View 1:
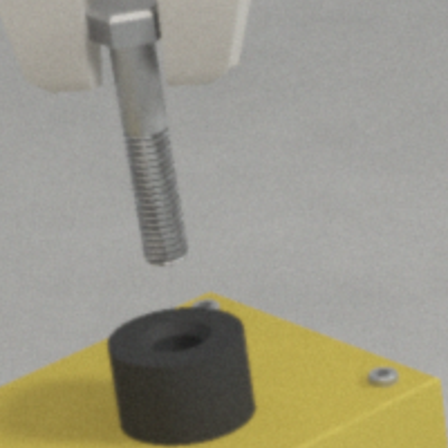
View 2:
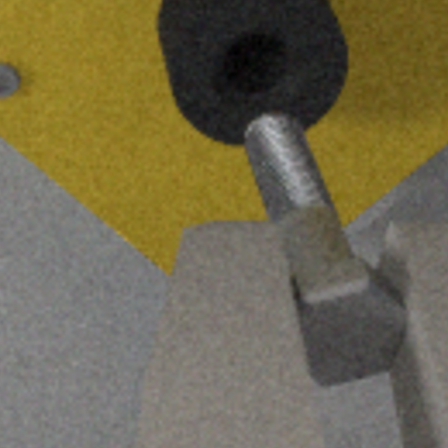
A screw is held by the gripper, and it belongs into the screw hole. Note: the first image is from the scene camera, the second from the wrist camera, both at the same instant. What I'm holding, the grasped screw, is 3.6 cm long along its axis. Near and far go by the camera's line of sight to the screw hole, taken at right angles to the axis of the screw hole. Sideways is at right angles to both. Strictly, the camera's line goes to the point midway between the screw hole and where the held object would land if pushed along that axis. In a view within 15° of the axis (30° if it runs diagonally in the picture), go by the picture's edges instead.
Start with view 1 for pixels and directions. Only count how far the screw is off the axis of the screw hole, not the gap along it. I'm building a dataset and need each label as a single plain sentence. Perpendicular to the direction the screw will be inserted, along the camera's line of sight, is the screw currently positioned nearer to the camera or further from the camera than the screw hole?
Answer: It is positioned further from the camera.
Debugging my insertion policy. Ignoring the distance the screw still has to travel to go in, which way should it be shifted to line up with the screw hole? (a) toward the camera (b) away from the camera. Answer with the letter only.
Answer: a
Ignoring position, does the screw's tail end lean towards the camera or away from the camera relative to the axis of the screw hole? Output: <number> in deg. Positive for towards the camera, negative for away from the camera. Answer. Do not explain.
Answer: 3
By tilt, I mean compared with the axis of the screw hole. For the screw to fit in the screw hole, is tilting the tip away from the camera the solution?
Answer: No
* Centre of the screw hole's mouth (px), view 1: x=175, y=336
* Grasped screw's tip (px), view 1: x=166, y=256
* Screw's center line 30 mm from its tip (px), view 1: x=131, y=44
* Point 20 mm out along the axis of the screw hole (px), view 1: x=154, y=196
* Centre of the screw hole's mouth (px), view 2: x=258, y=69
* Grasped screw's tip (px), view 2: x=273, y=138
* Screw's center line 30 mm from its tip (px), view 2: x=333, y=300
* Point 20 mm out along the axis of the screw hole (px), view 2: x=292, y=169
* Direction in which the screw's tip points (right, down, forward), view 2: [0.00, -0.51, 0.86]
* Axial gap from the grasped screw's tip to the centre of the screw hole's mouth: 10.6 mm
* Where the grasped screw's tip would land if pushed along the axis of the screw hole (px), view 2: x=256, y=87
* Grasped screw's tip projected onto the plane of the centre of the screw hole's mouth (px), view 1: x=178, y=329
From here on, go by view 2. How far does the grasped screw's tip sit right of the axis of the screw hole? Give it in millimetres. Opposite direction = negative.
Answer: -0.8
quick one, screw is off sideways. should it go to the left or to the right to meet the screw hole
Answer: to the right
